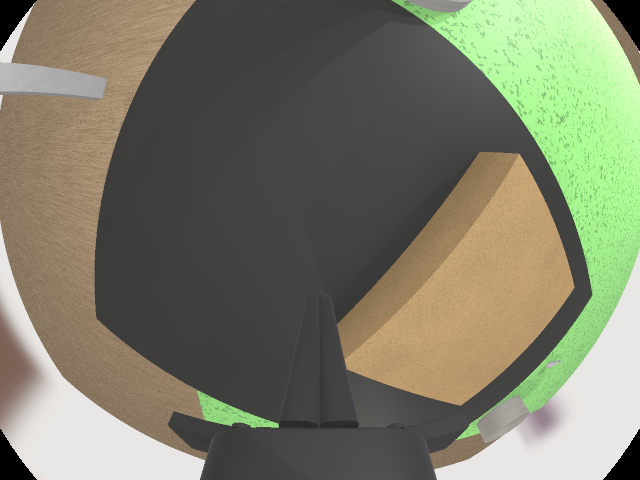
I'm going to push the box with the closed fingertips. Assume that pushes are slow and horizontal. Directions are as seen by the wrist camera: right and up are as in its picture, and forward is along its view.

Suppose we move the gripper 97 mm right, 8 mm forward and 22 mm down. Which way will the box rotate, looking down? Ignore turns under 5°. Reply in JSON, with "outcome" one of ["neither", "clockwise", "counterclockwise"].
{"outcome": "neither"}

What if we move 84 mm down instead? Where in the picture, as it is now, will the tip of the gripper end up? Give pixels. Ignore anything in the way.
[319, 410]

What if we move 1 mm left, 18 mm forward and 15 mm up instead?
[317, 267]

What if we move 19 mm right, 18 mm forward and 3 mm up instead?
[348, 285]

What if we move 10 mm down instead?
[318, 314]
